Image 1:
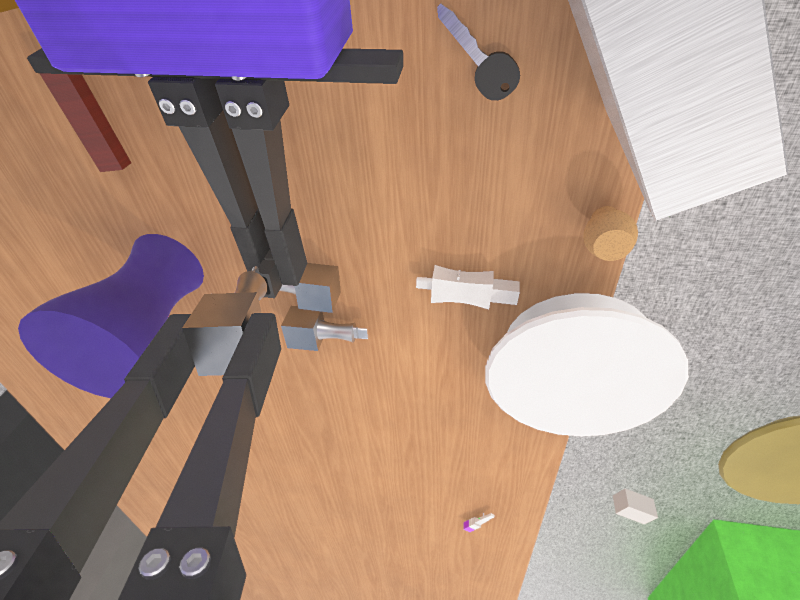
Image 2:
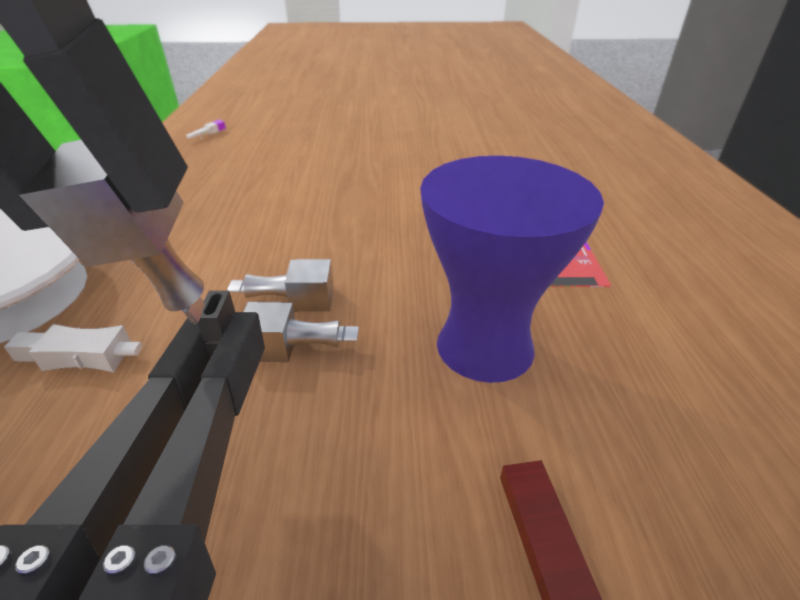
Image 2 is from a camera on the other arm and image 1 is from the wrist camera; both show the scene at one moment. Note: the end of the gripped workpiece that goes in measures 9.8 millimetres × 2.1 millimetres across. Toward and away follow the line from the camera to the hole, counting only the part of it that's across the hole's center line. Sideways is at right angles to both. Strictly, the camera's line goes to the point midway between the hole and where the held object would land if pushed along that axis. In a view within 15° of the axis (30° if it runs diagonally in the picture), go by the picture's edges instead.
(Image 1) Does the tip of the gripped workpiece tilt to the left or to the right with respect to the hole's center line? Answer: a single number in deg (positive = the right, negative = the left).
-3
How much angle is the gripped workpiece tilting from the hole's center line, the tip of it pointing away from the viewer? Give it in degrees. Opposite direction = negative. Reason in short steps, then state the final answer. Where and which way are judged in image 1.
Tip at [257, 275]
50 mm back along its center line: [224, 341]
If it were straight, that would be at [206, 355]
The difference has a component of 17.8 px toward the viewer
At about 1.58 px/mm, that's 17.8 / 1.58 = 11.3 mm
Its tail end leans asin(11.3 / 50) = 13° that way, so its tip points away from the viewer
So: 13
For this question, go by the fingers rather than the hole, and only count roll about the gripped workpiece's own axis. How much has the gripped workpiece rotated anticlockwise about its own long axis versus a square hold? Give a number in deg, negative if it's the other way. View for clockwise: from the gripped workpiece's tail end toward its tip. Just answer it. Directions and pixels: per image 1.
2
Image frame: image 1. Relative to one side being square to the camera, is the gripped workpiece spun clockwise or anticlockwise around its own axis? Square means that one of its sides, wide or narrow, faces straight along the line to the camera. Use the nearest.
Anticlockwise
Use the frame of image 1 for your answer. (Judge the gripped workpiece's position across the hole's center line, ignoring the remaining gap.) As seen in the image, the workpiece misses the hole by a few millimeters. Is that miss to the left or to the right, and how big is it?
To the left, 5.4 mm
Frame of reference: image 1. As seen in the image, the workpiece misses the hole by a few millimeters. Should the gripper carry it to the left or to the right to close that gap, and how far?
To the right, 5.4 mm
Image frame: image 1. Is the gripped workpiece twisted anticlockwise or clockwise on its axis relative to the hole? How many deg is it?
2° anticlockwise
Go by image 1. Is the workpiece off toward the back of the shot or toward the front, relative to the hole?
Toward the front
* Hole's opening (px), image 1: [264, 285]
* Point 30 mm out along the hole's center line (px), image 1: [238, 329]
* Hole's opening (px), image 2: [212, 303]
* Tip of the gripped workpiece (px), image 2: [198, 313]
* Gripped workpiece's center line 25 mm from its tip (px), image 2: [155, 256]
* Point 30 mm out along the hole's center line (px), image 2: [188, 227]
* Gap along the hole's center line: 4.3 mm
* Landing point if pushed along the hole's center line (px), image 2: [202, 323]
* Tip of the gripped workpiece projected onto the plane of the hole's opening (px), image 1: [261, 269]
